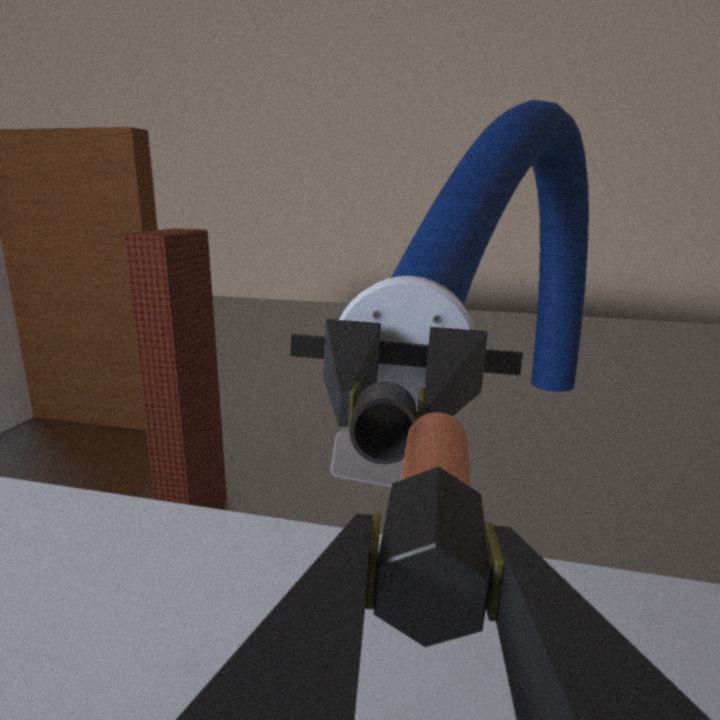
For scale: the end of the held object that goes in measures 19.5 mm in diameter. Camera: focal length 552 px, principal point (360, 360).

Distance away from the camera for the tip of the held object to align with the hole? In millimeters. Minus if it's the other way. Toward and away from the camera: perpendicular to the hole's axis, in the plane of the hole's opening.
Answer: -2.2
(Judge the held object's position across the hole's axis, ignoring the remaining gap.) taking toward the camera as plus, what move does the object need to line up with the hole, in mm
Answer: +2.2 mm
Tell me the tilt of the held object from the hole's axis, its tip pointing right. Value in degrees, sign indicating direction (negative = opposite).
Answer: 5
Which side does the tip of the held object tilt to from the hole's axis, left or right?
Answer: right
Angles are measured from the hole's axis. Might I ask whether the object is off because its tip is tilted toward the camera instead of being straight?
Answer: Yes
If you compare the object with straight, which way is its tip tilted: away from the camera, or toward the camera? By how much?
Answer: Toward the camera, 5 degrees
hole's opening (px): (383, 431)
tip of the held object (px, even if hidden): (437, 437)
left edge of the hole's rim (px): (354, 432)
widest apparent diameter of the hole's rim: 59 px
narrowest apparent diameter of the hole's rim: 56 px
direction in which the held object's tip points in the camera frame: [0.15, -0.30, 0.94]
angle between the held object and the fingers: 7 degrees
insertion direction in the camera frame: [0.07, -0.21, 0.98]
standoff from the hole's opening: 1.1 mm
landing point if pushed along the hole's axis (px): (437, 436)
